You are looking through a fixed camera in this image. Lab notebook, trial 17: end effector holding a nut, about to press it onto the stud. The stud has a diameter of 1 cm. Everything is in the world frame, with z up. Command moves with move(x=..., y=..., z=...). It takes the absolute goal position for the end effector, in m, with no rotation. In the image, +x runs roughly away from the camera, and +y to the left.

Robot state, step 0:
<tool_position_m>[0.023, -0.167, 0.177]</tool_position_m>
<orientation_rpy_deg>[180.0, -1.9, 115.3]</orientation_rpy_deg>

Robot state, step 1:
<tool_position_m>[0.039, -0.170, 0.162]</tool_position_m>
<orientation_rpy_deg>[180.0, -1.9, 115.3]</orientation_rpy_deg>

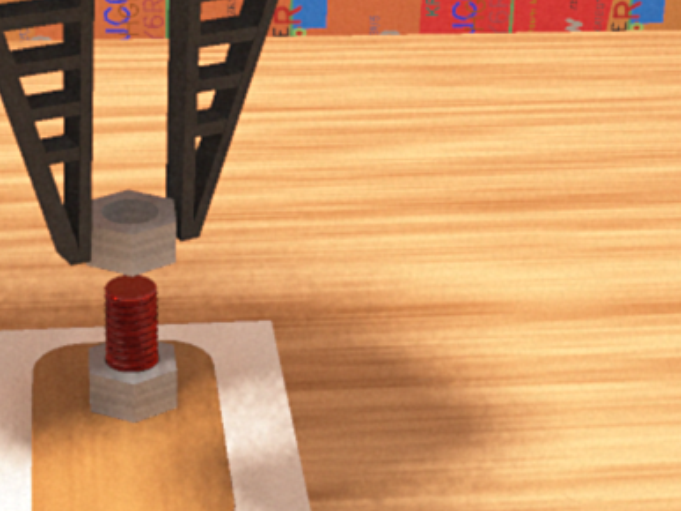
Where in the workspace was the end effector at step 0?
[0.023, -0.167, 0.177]

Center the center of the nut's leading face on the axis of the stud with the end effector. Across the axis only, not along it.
move(x=0.039, y=-0.170, z=0.162)
